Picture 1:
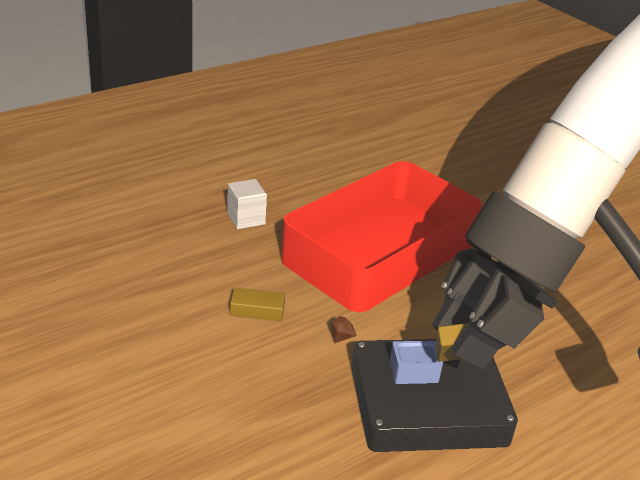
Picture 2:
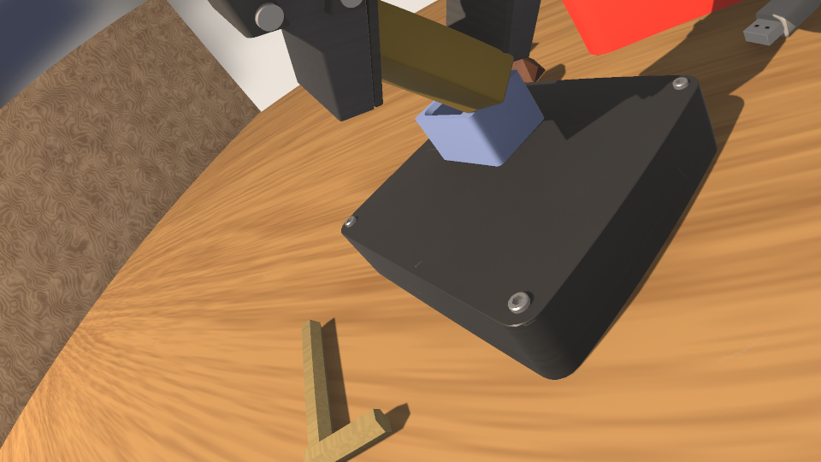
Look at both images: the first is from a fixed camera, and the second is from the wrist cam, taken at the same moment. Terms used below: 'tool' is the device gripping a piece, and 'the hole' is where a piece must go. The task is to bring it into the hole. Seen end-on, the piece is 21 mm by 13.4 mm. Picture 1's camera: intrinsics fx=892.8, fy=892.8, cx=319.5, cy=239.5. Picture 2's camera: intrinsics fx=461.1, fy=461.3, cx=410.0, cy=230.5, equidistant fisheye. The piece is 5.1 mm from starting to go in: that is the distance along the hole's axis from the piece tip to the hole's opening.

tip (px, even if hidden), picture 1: [450, 351]
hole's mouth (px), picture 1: [417, 352]
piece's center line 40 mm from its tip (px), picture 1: [455, 335]
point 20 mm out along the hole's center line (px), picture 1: [421, 331]
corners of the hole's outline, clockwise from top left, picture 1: [398, 344], [432, 344], [437, 360], [402, 361]
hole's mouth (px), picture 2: [463, 95]
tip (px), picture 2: [490, 86]
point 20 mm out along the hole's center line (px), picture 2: [428, 43]
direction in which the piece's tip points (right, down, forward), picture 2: [0.91, 0.24, 0.34]
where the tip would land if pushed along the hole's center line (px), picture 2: [499, 101]
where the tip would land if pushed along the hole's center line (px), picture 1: [449, 356]
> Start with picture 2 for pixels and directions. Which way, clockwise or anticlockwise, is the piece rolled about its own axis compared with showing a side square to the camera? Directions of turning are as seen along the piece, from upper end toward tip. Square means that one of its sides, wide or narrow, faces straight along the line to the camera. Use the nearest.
anticlockwise
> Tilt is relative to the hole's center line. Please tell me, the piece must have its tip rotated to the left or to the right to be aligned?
To the left.
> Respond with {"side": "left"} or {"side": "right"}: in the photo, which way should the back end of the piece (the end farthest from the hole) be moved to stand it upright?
{"side": "right"}
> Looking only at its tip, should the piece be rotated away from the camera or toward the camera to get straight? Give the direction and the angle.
Toward the camera, 8°
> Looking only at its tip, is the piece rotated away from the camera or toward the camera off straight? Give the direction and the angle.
Away from the camera, 8°
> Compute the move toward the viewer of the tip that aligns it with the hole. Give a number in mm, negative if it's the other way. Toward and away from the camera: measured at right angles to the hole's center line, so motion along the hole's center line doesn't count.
-21
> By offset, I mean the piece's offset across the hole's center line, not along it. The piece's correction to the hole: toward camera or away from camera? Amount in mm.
Away from camera, 21 mm.
